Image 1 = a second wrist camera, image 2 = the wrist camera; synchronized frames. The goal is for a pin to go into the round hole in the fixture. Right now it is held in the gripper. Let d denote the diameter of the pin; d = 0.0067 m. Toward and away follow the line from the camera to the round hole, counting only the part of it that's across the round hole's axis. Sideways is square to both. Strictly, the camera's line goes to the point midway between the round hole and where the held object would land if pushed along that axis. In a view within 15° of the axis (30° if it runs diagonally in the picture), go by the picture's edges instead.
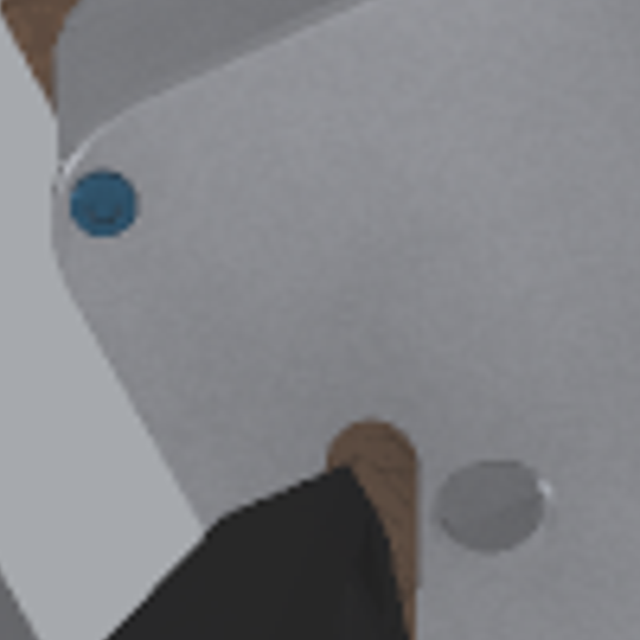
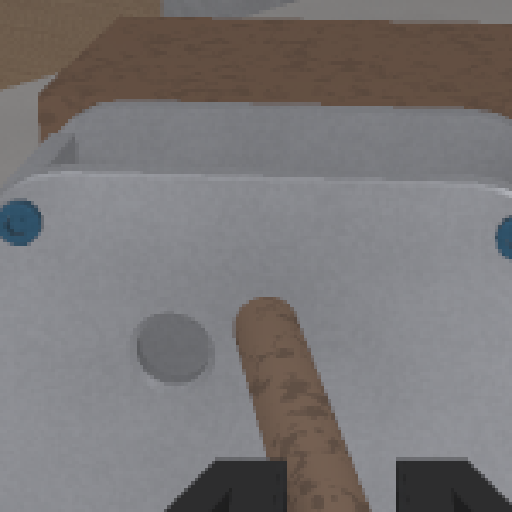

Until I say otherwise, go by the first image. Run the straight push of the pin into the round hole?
No. Tilt the pin's rear end 4° to the right and 15° further from the camera, pivoting on its tip. Shift the pin 7.9 mm to the right and 9.3 mm further from the camera. Then slide it straight in.
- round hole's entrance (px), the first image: [493, 514]
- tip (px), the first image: [371, 464]
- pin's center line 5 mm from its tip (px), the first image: [370, 487]
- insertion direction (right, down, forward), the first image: [-0.04, -0.36, 0.93]
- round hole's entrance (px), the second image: [171, 353]
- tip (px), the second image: [265, 326]
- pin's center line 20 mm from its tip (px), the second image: [296, 420]
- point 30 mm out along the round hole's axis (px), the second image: [102, 509]
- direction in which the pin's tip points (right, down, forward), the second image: [-0.19, -0.22, 0.96]
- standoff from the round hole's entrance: 4.4 mm
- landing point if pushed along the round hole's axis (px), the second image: [271, 308]
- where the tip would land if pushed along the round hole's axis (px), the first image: [365, 431]
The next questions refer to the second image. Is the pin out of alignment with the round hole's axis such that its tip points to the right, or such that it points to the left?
left
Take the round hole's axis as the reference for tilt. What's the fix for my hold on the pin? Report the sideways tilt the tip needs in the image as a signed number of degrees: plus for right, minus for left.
14°
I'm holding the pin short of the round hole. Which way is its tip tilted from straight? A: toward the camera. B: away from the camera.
B
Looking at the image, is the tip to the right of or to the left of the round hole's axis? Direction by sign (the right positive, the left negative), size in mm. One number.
+8.1
